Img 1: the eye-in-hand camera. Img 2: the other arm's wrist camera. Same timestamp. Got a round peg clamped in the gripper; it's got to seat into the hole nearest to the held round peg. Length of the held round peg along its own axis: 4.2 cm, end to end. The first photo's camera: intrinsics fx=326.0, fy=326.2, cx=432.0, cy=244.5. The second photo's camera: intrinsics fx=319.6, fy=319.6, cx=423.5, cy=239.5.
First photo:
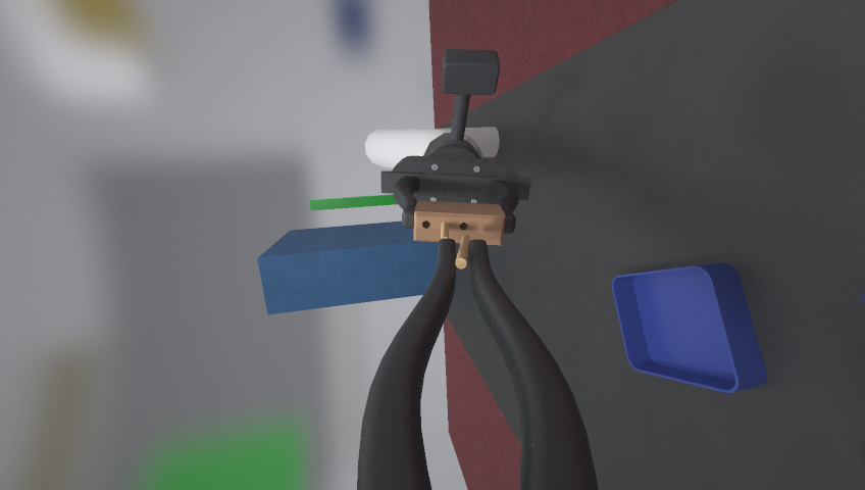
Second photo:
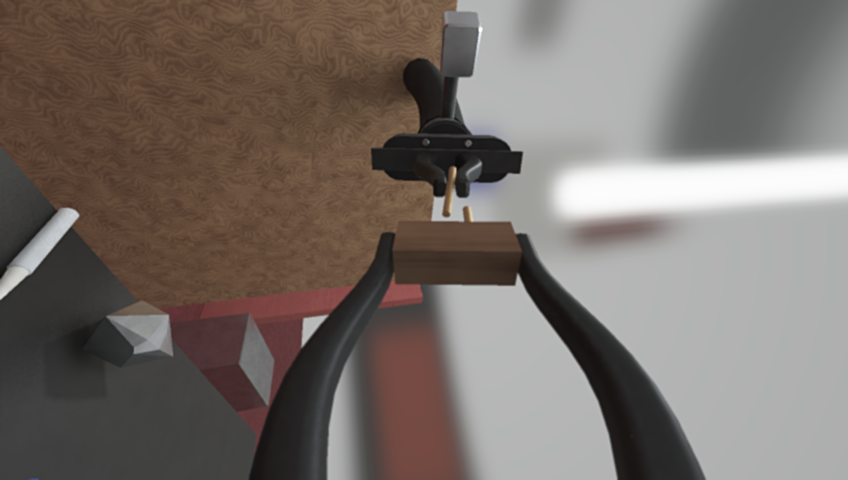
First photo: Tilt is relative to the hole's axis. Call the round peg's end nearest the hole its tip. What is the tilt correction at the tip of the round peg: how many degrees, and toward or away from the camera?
10.0° toward the camera

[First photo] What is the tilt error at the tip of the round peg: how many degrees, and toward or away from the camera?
10.0° away from the camera

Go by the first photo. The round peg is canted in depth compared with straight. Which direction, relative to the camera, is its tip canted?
Away from the camera

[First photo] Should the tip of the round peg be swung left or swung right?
It should be swung left.

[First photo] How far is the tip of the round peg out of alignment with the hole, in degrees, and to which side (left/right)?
4.1 degrees, right

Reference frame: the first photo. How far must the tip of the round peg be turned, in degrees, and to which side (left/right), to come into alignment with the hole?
4.1 degrees, left
